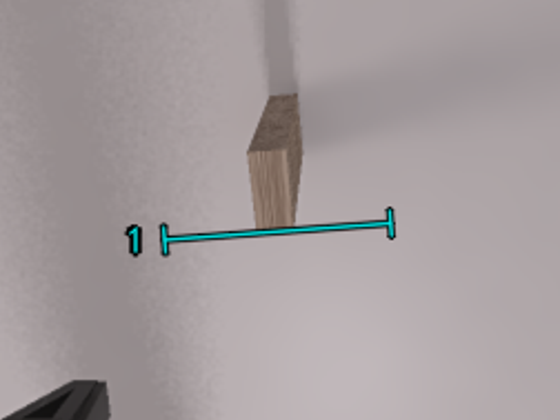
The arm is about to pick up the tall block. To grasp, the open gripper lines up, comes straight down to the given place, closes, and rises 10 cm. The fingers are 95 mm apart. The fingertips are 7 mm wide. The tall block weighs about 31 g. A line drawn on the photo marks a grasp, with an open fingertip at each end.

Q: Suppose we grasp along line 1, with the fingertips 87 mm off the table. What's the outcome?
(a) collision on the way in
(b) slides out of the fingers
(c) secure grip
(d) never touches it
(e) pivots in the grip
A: d
